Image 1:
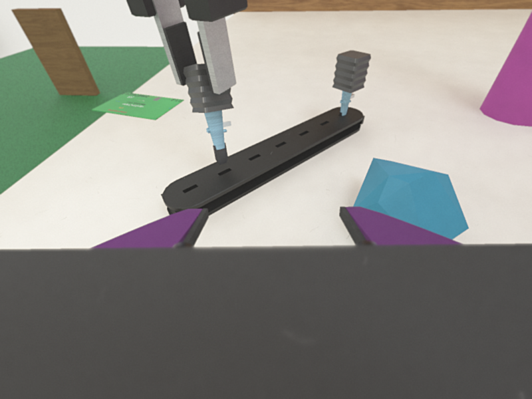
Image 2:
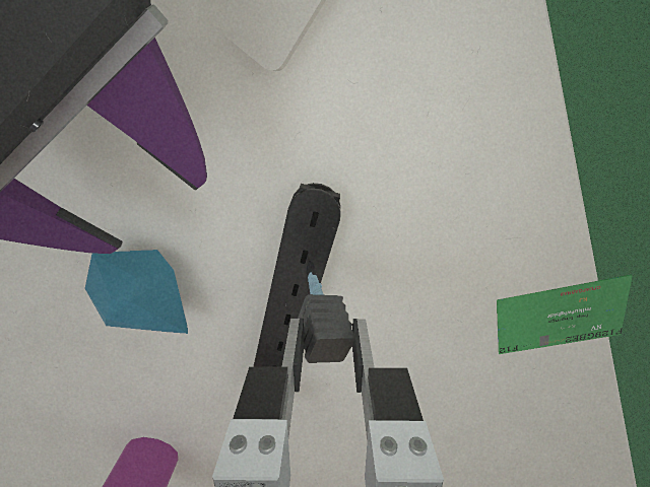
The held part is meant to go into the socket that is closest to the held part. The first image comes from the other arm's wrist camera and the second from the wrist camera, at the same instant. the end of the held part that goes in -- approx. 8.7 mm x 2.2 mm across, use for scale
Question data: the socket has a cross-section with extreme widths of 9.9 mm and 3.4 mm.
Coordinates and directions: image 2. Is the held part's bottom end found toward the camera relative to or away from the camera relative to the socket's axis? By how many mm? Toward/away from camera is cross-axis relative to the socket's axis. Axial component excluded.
2 mm away

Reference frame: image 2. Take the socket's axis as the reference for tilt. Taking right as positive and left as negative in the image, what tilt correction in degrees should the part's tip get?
16°

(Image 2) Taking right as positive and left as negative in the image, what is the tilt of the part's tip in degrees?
-16°

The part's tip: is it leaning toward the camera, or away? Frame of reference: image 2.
toward

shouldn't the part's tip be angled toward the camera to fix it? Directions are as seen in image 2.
no

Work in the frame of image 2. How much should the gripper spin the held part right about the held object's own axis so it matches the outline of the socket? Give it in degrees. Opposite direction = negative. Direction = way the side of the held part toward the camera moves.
-1

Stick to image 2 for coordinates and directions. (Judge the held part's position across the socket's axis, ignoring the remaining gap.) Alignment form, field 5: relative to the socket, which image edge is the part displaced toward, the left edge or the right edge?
Right edge

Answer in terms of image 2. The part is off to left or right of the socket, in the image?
Right

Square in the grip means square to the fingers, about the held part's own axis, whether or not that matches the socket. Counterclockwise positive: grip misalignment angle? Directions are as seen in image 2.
-17°
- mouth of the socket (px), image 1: [224, 171]
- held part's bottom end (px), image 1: [222, 163]
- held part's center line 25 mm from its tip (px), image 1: [215, 126]
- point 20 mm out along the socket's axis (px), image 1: [220, 146]
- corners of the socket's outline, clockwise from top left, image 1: [217, 173], [229, 167], [232, 170], [220, 176]
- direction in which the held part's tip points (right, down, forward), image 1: [0.10, 0.90, 0.41]
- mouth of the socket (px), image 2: [304, 257]
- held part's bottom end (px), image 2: [308, 263]
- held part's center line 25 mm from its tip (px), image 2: [316, 294]
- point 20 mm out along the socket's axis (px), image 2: [300, 274]
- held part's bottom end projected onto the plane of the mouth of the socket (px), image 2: [309, 260]
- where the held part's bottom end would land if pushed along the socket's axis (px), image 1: [223, 168]
